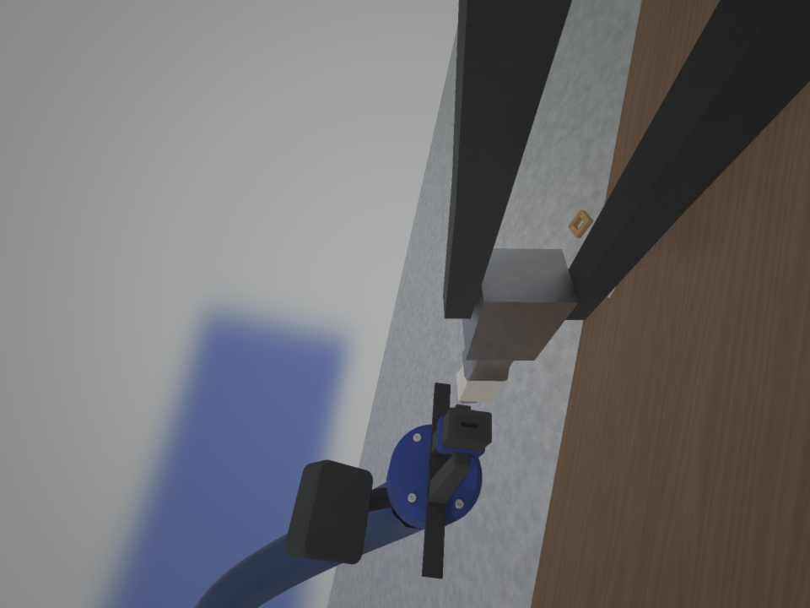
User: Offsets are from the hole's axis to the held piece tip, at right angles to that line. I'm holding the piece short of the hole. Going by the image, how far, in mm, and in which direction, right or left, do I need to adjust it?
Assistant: 2.8 mm, right
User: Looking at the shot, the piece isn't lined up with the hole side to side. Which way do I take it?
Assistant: Right
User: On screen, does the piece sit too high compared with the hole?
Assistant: Yes
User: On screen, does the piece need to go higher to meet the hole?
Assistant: No
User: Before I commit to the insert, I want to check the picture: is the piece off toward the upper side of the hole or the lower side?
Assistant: It's off toward the upper side in the picture.
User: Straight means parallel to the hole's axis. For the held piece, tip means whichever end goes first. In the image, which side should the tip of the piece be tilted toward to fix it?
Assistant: Left
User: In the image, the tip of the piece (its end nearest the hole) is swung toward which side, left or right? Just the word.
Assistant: right
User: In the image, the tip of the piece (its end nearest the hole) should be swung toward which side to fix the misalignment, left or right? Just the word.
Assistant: left
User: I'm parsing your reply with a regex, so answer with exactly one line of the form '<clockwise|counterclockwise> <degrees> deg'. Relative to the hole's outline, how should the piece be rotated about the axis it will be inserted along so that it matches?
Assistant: clockwise 6 deg
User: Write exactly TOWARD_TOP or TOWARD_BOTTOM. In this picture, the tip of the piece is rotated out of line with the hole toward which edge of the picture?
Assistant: TOWARD_BOTTOM
